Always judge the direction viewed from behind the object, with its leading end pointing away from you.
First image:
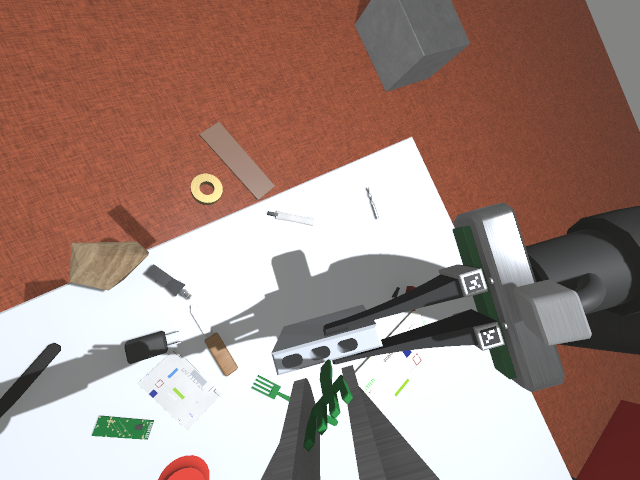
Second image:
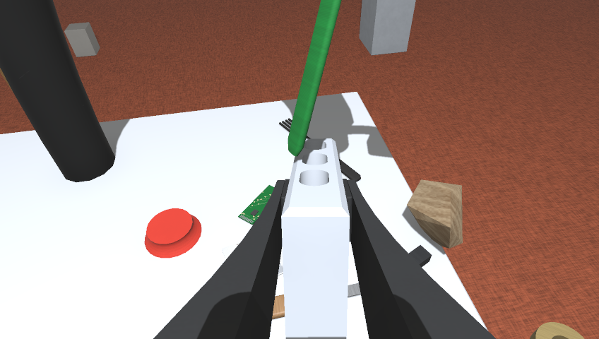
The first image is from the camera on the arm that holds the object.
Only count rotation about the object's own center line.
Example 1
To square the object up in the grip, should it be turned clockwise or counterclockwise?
clockwise
